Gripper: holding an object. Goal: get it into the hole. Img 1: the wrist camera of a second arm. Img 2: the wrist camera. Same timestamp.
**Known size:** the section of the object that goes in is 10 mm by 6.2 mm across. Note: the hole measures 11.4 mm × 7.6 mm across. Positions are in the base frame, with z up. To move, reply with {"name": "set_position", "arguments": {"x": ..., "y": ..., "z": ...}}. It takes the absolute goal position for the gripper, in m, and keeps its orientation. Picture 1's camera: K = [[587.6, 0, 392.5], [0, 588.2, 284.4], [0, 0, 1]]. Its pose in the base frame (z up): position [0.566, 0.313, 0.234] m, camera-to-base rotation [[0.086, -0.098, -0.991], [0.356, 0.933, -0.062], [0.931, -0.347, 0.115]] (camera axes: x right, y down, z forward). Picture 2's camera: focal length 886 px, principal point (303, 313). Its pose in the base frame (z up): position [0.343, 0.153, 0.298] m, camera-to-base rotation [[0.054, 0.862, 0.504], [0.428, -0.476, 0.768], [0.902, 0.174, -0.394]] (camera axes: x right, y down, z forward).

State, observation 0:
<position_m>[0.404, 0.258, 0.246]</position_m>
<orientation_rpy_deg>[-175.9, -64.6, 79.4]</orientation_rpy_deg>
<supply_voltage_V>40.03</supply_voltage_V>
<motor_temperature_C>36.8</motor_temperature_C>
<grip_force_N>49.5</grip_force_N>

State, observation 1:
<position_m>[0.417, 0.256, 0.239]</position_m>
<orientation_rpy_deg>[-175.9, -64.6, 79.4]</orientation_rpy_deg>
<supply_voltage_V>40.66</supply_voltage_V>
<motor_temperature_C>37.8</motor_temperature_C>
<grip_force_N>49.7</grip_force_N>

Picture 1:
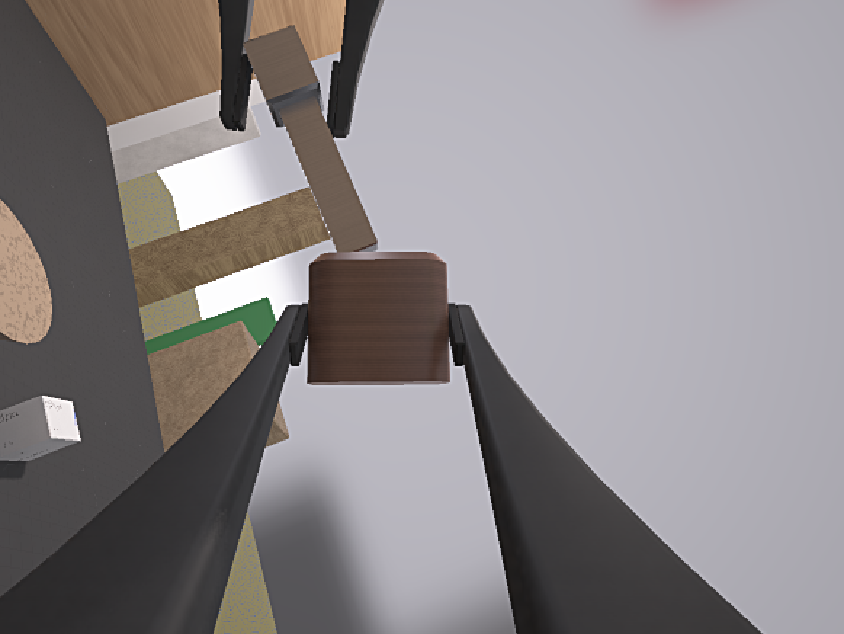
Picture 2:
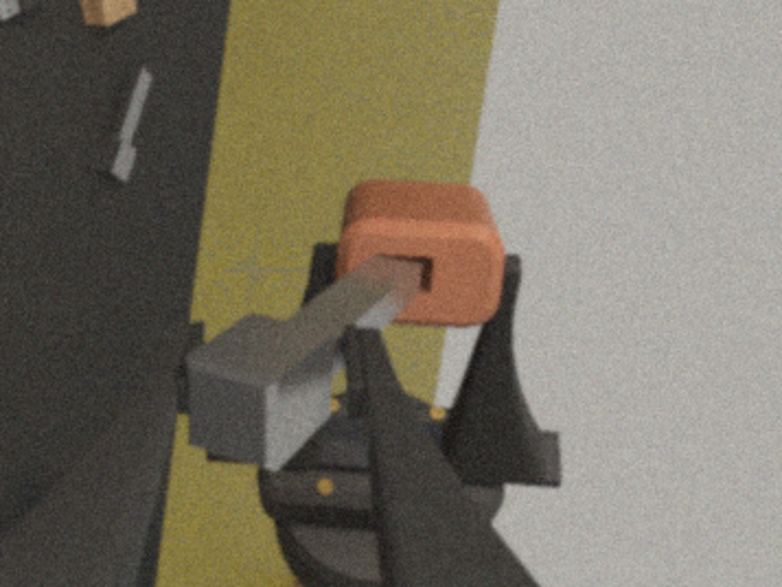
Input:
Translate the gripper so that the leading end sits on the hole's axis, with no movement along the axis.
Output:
{"name": "set_position", "arguments": {"x": 0.418, "y": 0.256, "z": 0.240}}

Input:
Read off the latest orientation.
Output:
[-175.9, -64.6, 79.4]
